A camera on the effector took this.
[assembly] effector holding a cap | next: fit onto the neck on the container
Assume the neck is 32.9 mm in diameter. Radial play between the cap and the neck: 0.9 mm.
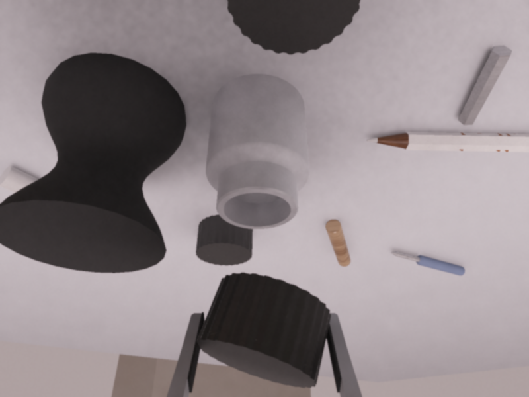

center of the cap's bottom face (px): (274, 300)
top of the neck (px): (257, 210)
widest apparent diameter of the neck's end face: 79 px
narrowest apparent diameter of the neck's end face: 40 px
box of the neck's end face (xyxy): [217, 189, 296, 229]
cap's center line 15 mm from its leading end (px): (261, 342)
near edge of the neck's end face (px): (256, 189)
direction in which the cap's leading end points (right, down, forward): [0.30, -0.78, 0.55]
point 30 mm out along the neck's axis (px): (256, 283)
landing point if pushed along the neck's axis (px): (273, 213)
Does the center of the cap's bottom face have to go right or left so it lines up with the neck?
left
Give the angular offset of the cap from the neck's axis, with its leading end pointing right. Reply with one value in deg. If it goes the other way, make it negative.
17
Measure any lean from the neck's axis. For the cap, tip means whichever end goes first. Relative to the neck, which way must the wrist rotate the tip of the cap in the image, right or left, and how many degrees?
Left, 17 degrees
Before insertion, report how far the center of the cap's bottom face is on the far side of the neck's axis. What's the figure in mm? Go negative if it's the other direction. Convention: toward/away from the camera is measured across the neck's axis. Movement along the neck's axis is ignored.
2.0
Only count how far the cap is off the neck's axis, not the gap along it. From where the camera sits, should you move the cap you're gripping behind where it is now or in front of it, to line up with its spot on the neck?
In front
